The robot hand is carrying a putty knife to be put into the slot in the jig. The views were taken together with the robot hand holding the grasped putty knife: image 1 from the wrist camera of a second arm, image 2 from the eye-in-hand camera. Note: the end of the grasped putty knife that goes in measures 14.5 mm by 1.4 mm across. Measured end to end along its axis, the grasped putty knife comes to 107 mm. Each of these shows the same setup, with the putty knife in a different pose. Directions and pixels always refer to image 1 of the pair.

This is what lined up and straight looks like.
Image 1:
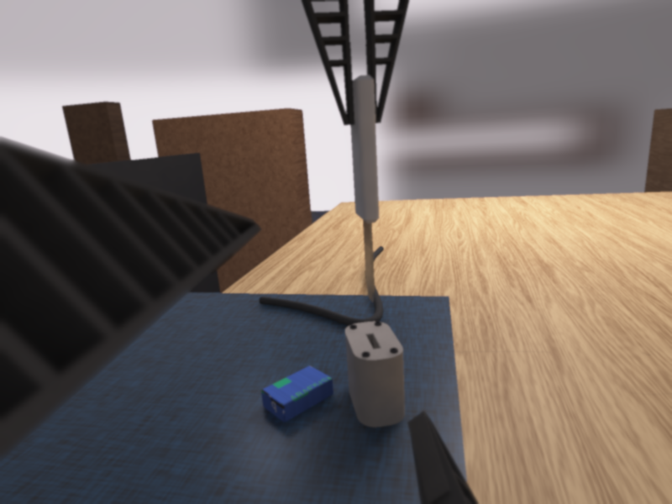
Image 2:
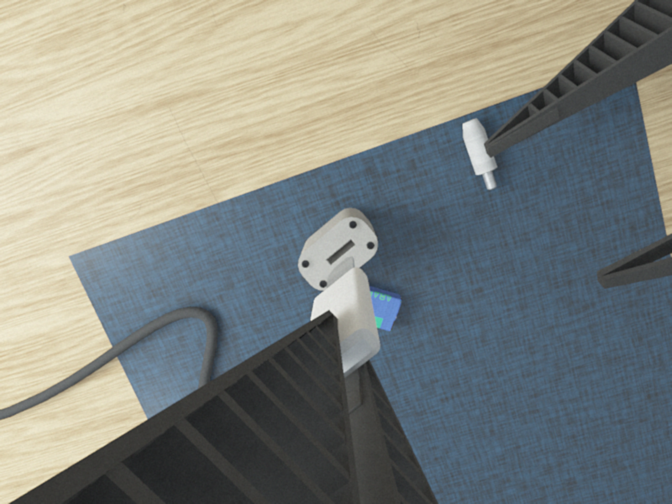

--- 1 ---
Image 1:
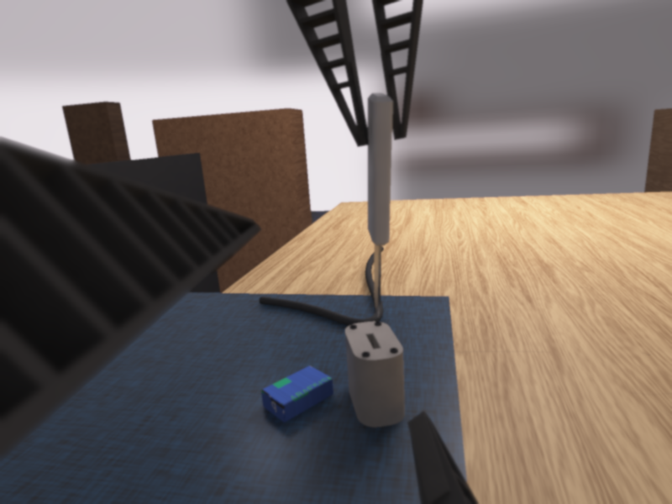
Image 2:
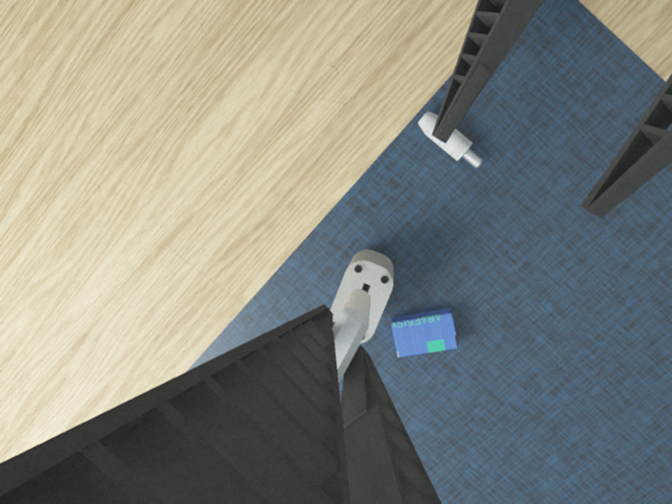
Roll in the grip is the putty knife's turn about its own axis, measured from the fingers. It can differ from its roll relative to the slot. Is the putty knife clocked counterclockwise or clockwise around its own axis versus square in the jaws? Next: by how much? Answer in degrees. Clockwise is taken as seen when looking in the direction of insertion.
22 deg counterclockwise

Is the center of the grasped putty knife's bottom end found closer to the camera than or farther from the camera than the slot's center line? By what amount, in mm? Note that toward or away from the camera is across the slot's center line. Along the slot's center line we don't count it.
0 mm

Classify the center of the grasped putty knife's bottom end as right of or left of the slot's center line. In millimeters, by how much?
3 mm right

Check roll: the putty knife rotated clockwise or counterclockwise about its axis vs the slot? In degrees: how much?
6 deg clockwise

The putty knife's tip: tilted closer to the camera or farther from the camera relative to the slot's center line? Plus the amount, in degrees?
9 deg farther

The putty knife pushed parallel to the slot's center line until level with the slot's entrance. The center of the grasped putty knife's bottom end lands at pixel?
[378, 340]

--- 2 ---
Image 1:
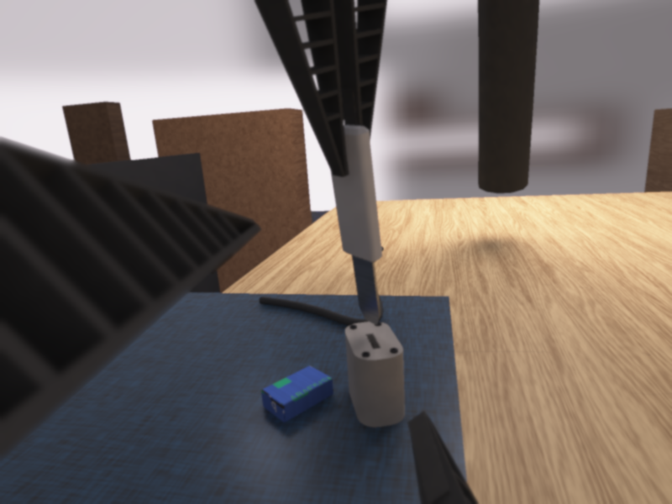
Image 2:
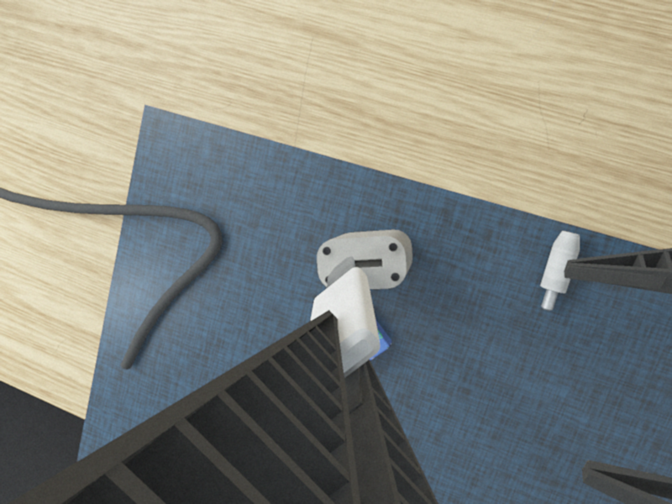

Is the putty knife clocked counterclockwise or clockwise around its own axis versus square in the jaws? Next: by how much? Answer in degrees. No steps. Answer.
0 deg

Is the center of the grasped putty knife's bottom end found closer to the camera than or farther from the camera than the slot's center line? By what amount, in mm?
11 mm farther

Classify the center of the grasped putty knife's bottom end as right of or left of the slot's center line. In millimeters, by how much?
0 mm

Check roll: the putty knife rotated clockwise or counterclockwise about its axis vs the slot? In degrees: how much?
35 deg counterclockwise

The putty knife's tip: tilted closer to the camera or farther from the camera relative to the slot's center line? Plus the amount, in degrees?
13 deg farther

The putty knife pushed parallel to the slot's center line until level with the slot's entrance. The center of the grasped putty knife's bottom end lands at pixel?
[371, 332]

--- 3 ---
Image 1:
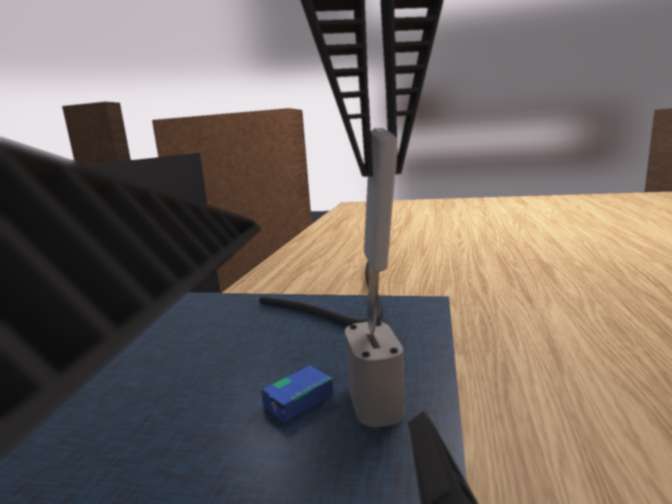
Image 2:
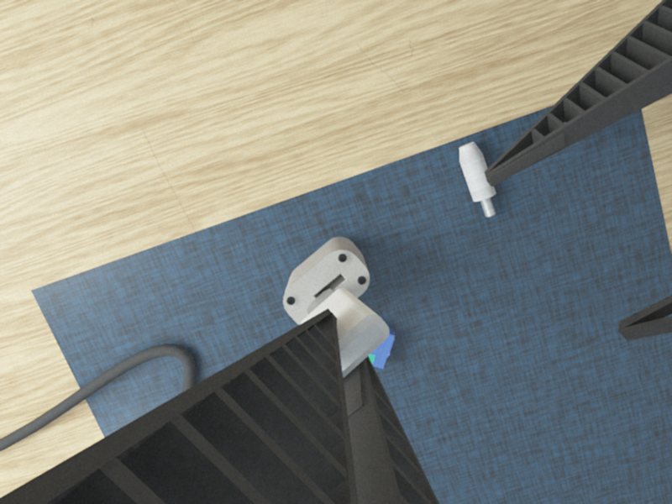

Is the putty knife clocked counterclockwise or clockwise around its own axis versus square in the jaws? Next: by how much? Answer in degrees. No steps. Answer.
0 deg

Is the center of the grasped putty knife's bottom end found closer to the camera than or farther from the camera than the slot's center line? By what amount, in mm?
7 mm farther

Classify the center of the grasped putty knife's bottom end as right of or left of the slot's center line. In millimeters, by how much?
1 mm left

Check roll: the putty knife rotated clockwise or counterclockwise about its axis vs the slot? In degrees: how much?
0 deg

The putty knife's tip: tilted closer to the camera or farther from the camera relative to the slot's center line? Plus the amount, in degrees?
10 deg farther

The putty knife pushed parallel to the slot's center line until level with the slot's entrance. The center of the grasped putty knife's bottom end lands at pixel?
[370, 334]

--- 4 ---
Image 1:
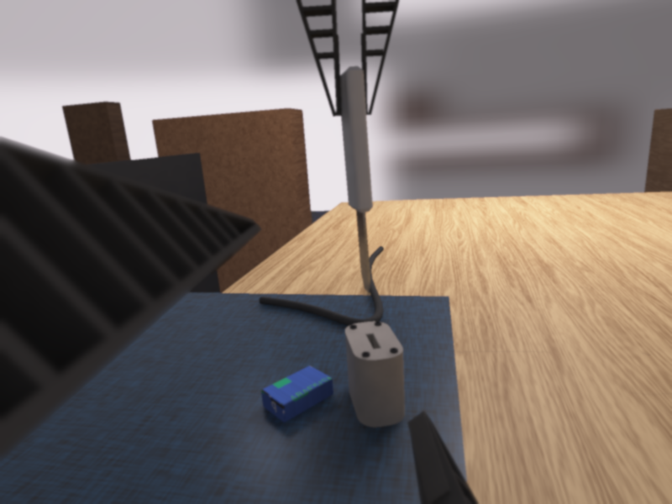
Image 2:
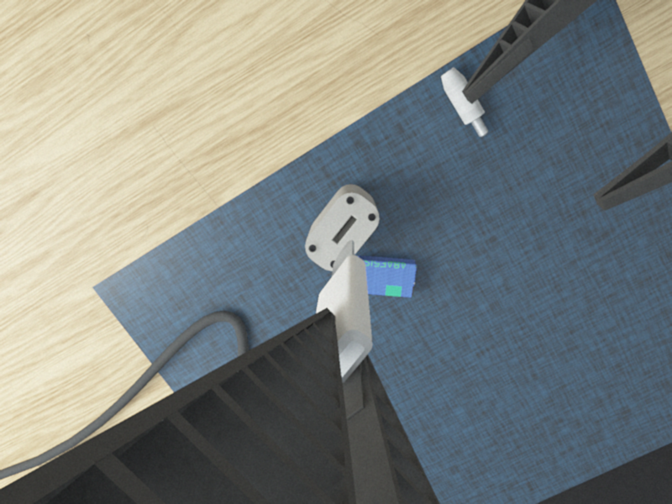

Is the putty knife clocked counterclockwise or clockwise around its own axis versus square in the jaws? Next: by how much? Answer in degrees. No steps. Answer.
14 deg counterclockwise

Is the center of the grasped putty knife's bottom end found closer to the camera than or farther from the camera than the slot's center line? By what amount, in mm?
2 mm farther

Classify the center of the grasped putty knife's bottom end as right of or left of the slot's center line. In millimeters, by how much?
2 mm left

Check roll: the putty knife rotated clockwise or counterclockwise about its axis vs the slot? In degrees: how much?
2 deg counterclockwise

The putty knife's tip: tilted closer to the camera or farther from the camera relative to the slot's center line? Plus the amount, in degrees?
2 deg closer

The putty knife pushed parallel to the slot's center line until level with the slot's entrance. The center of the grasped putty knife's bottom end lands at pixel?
[369, 339]
